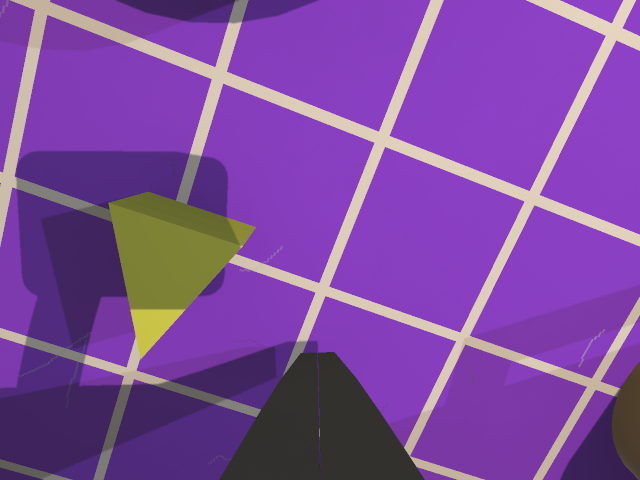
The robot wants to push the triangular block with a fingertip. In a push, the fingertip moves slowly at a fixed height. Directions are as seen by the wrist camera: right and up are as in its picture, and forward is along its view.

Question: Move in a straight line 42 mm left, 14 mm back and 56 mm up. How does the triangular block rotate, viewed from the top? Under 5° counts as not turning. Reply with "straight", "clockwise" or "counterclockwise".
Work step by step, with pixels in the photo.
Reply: The push goes from [318, 367] to [173, 190].
In the photo, it goes mostly up.
The center of mass is at [179, 258].
The push's line passes right of the center of mass.
Pushing up, right of the center of mass, turns it counterclockwise.
Answer: counterclockwise

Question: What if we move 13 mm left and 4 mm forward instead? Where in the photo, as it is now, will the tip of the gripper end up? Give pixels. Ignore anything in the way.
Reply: [280, 363]

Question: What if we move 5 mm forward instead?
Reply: [318, 362]
